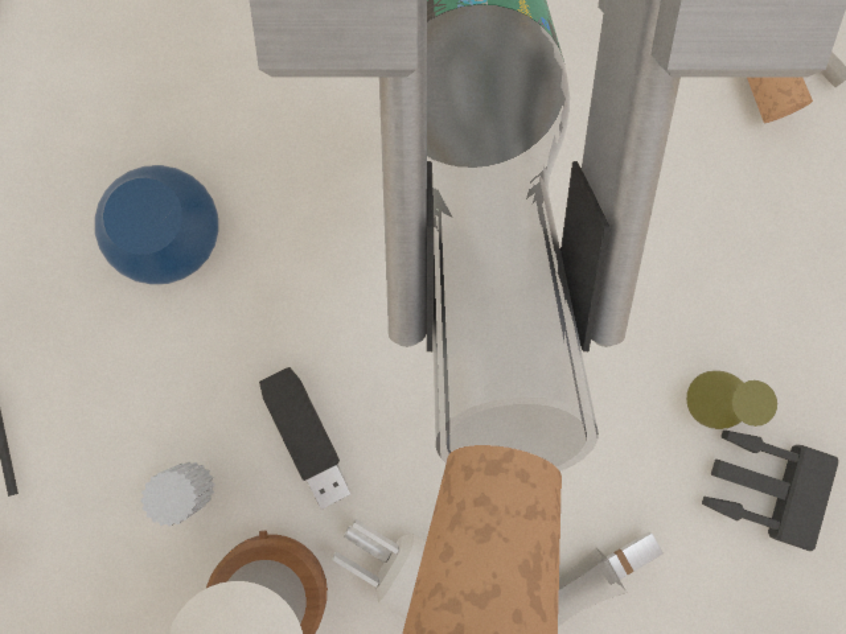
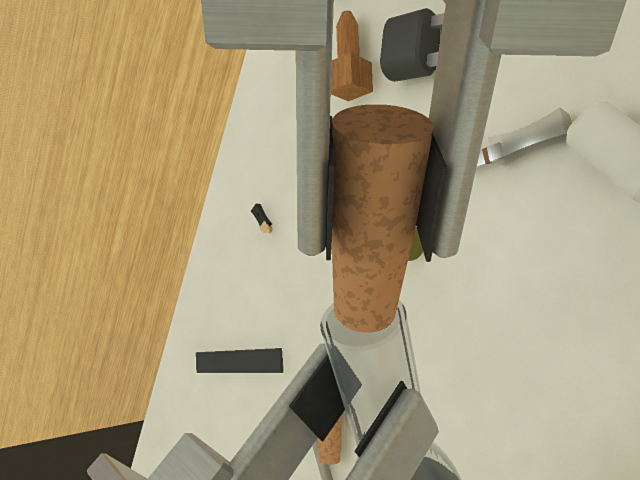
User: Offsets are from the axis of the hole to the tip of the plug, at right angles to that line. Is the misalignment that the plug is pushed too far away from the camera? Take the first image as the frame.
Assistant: No
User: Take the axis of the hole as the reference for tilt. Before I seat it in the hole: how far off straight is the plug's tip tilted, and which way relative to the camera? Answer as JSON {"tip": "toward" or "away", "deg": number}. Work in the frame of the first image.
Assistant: {"tip": "toward", "deg": 6.1}
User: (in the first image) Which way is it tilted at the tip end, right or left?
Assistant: right
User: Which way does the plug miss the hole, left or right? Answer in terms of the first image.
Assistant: left
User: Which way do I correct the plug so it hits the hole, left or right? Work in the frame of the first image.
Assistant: right
